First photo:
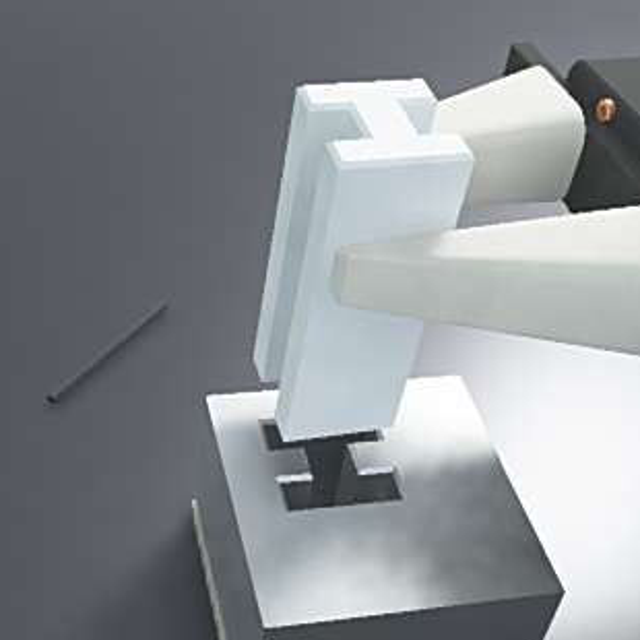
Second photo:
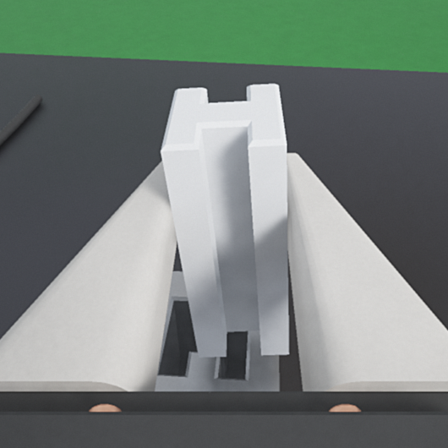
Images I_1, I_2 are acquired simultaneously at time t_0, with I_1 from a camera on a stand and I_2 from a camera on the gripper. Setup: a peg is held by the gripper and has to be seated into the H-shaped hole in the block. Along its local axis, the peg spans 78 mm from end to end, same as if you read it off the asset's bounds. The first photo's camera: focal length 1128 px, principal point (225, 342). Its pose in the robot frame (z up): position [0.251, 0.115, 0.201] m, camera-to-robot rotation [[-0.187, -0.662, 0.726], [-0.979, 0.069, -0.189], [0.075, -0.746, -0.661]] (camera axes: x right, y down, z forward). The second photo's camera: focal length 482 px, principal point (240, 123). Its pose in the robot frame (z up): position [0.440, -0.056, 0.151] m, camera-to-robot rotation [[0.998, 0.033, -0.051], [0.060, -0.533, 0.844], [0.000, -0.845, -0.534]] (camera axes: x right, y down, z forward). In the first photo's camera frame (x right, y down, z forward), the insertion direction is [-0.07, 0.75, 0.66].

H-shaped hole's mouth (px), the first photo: (331, 458)
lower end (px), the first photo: (321, 394)
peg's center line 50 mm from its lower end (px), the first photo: (358, 233)
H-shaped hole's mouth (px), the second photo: (206, 335)
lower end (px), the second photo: (243, 318)
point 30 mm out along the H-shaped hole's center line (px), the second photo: (202, 274)
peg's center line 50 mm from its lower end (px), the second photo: (233, 202)
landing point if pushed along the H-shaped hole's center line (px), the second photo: (243, 335)
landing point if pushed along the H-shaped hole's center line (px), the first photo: (316, 421)

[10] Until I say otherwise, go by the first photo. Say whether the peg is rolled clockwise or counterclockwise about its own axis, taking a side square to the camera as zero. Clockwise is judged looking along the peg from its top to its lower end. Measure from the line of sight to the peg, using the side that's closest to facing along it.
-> counterclockwise

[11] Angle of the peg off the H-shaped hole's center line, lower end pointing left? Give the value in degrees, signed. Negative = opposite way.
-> 2

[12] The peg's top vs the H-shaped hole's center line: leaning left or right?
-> right

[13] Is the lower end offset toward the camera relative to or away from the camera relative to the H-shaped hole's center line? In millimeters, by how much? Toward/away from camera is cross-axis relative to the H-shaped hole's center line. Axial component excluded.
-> away, 11.2 mm

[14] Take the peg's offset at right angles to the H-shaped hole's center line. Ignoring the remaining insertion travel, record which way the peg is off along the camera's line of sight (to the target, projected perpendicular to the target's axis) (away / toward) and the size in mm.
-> Away, 11.2 mm

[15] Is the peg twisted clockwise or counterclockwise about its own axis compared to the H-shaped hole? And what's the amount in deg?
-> counterclockwise, 3 degrees

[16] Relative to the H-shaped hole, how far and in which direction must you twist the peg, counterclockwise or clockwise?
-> Twist it 3° clockwise.

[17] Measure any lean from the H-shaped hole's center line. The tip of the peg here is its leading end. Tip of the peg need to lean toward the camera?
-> Yes

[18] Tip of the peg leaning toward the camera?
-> No
